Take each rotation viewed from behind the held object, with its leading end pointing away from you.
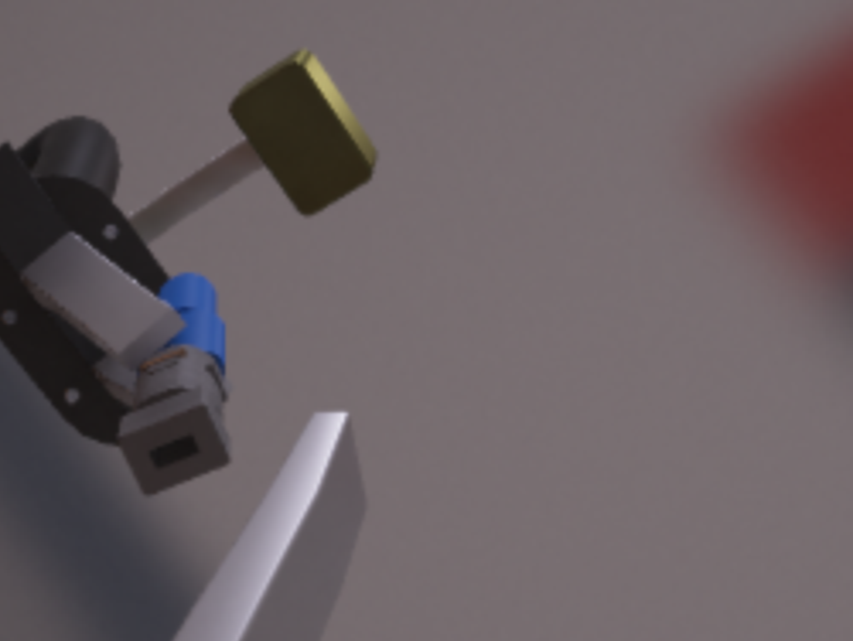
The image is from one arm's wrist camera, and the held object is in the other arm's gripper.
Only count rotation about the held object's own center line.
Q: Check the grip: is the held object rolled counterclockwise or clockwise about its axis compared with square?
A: Counterclockwise
